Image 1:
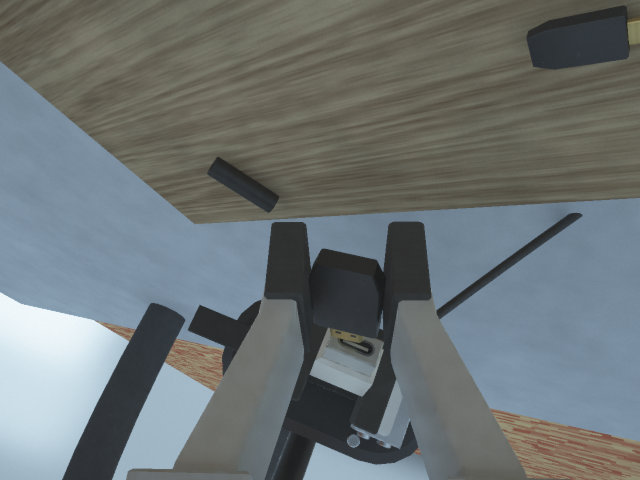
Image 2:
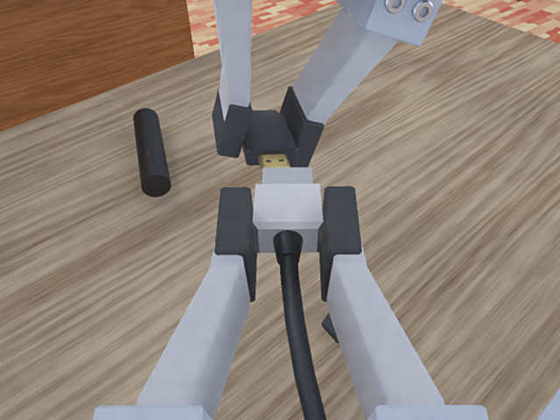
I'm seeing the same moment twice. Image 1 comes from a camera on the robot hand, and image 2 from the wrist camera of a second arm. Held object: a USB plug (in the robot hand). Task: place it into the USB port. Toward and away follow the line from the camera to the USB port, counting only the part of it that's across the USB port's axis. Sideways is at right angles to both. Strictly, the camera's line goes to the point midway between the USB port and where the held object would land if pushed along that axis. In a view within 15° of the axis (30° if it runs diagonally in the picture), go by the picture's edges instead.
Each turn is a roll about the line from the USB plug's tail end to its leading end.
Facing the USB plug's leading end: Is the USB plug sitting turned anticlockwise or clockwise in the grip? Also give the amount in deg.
Anticlockwise, 14°

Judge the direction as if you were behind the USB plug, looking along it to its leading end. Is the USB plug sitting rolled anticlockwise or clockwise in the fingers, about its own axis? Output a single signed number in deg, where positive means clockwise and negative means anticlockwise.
+14
